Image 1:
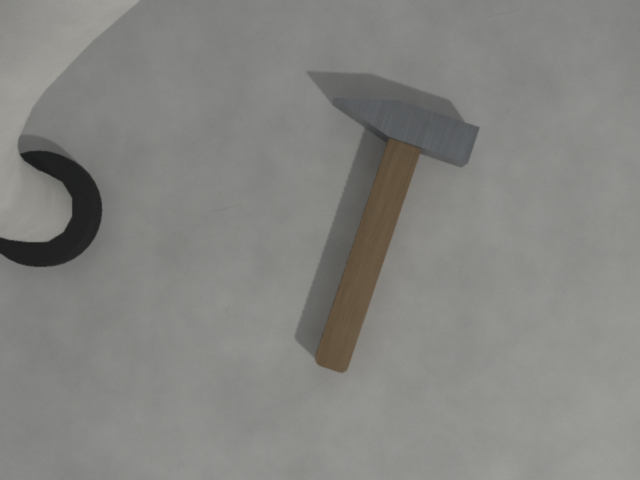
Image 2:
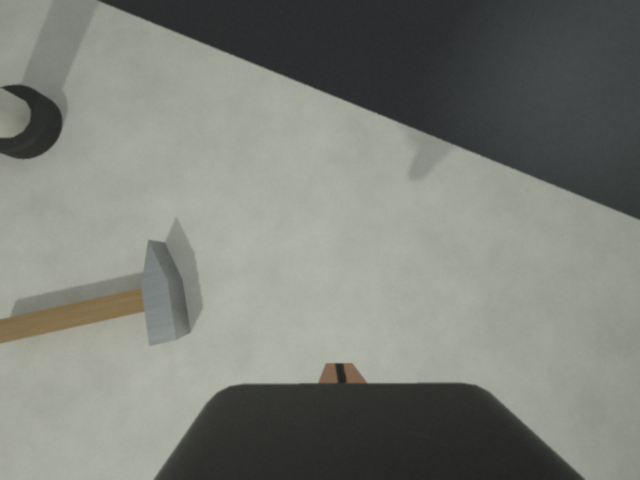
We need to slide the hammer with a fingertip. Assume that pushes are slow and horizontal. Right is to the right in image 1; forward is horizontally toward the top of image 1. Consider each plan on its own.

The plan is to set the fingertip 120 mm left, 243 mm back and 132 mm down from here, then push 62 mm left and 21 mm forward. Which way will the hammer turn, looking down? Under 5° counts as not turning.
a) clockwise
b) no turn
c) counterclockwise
a

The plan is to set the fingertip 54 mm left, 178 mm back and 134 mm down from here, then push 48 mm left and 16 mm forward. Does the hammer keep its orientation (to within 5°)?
Yes

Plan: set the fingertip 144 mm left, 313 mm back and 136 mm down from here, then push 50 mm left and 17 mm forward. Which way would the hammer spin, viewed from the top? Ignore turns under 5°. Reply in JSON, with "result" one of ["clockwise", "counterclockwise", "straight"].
{"result": "clockwise"}

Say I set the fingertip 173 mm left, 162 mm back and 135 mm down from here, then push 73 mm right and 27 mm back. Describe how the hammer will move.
It slides, and turns counterclockwise by about 45° (seen from above).

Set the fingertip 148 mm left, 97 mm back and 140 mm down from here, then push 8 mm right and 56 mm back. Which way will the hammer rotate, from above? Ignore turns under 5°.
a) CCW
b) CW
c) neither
a

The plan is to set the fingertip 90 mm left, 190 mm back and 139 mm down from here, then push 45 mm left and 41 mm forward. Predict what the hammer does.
It slides, and turns clockwise by about 15° (seen from above).

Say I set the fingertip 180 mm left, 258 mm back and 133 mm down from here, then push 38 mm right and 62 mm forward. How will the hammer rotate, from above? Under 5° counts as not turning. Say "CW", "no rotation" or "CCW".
CCW

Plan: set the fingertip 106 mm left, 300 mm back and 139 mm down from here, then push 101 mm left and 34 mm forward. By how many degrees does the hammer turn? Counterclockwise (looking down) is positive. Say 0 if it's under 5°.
-24

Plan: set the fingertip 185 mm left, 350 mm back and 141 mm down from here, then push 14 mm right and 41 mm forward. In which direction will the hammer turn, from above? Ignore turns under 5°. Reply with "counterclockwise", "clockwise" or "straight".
straight

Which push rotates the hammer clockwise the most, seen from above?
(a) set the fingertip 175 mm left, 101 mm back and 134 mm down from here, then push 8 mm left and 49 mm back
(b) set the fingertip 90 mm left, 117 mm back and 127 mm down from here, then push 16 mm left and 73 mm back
(b)

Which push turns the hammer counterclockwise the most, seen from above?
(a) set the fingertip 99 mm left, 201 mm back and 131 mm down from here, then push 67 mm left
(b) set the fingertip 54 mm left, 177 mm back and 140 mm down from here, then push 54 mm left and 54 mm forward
(b)
